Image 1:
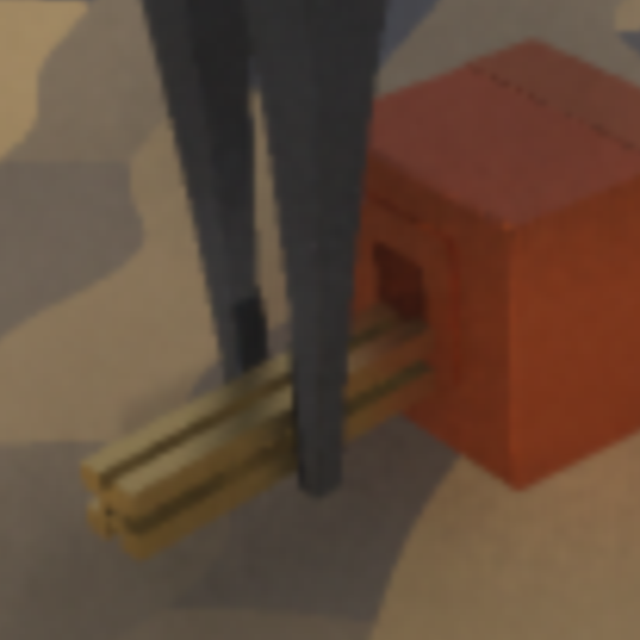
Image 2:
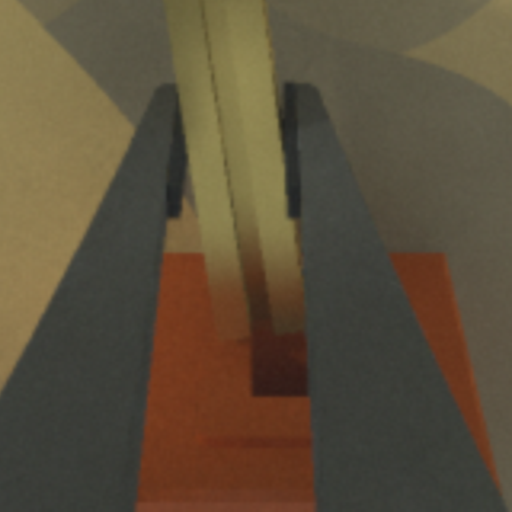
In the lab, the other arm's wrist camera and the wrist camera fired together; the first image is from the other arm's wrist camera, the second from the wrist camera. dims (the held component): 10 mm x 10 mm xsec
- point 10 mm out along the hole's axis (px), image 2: (300, 282)

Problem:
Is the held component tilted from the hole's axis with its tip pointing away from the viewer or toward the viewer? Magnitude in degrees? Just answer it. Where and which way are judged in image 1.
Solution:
away, 6°

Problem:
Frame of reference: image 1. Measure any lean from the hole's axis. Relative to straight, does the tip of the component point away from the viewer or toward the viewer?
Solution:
away
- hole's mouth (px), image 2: (299, 362)
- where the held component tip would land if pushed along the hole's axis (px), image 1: (419, 340)

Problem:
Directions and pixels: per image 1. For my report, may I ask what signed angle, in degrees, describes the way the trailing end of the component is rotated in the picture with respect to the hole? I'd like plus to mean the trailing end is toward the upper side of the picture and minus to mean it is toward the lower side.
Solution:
-4°

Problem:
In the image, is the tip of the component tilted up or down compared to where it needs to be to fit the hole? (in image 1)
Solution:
up
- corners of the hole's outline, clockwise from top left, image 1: (373, 237), (423, 267), (425, 337), (376, 306)
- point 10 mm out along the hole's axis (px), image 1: (339, 312)
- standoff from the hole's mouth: 0.22 cm

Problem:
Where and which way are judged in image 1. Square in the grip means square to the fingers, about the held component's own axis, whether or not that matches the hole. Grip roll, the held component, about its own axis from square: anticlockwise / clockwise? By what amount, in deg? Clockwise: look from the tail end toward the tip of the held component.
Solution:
0°
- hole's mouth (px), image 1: (399, 287)
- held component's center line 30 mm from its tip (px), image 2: (226, 69)
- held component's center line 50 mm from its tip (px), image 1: (117, 507)
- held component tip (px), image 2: (262, 307)
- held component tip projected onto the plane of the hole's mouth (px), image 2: (262, 323)
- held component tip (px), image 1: (407, 346)
